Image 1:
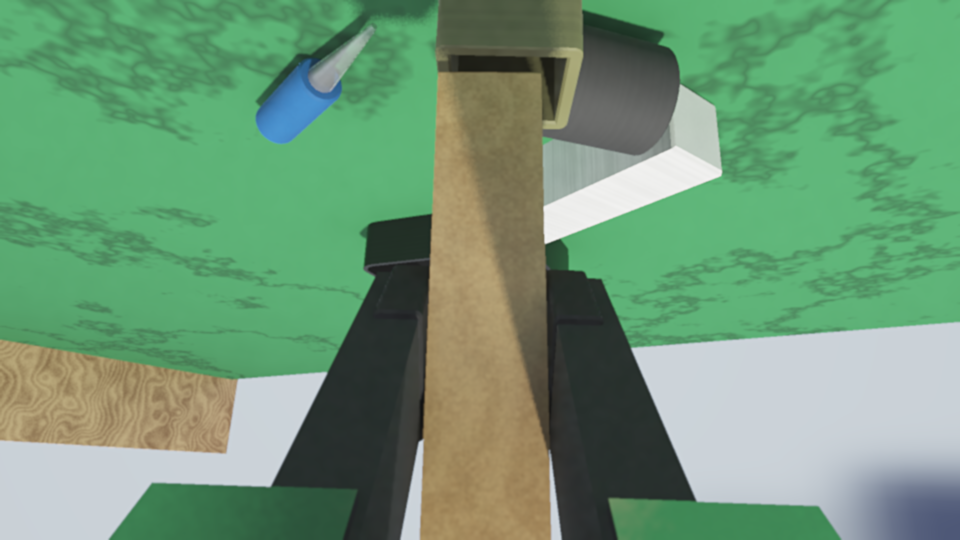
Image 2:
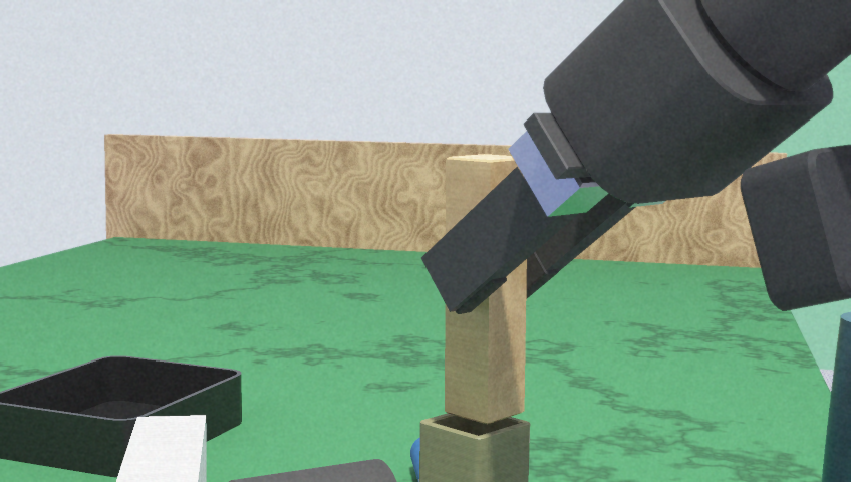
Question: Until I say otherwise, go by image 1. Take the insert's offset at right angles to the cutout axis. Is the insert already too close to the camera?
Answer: Yes
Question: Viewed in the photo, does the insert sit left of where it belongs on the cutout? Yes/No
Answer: Yes
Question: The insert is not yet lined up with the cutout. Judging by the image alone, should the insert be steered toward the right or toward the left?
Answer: Toward the right
